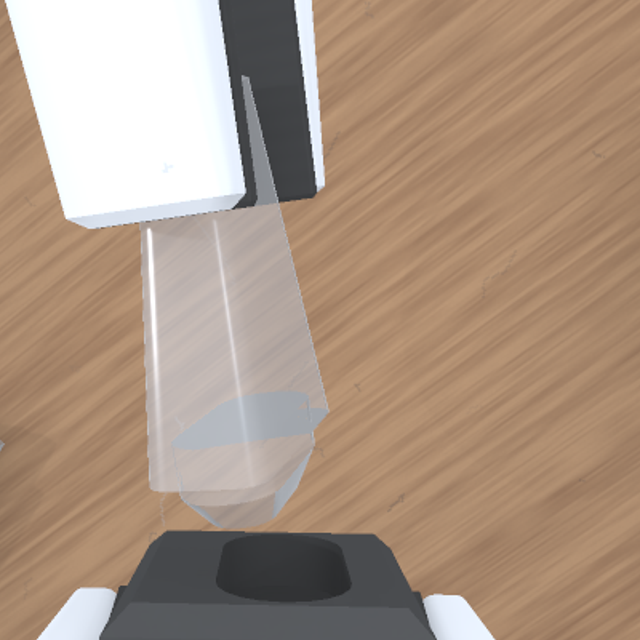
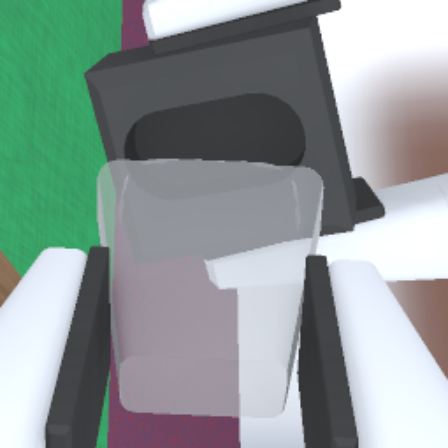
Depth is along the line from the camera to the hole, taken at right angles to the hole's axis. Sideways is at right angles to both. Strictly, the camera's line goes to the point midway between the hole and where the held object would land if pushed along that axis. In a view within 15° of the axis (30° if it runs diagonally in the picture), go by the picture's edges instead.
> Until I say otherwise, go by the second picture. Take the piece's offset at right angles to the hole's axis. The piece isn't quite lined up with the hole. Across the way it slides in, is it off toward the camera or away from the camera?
away
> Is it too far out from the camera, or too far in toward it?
Too far out from the camera, 2.2 mm.
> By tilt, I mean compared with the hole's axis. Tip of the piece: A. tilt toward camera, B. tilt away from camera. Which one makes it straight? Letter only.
B
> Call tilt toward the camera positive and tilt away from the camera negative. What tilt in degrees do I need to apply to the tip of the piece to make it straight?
-2°
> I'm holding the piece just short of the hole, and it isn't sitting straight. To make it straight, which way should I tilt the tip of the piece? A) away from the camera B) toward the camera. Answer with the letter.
A
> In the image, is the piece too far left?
No
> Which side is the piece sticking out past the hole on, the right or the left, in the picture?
right
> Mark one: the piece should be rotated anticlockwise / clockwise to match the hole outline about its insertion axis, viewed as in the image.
anticlockwise
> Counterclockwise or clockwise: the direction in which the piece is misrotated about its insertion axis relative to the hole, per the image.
clockwise
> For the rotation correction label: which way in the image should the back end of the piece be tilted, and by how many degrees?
Left, 11°
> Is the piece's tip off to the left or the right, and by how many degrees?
The left, 11°
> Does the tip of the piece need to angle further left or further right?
Further right
